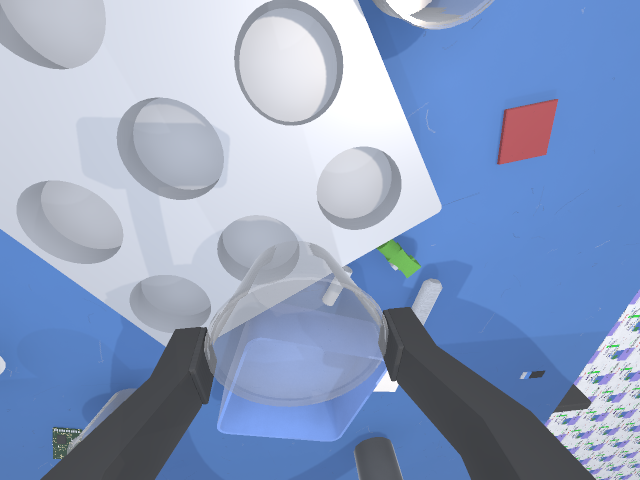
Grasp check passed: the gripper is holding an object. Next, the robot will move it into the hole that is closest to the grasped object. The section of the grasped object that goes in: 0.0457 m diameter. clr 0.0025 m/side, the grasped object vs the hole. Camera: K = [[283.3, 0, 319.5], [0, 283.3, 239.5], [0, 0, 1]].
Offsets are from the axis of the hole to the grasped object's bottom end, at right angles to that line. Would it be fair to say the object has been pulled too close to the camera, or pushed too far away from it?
pulled
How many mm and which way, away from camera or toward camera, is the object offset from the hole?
8 mm toward the camera.
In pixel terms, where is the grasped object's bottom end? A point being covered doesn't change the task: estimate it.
(295, 280)
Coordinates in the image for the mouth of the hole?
(259, 252)
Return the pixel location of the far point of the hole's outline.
(259, 284)
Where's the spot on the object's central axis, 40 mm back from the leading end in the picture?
(299, 343)
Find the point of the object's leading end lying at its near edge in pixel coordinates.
(298, 240)
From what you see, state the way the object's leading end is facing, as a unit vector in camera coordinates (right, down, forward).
[-0.12, -0.48, 0.87]
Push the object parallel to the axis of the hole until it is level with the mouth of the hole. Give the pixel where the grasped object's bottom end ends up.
(292, 242)
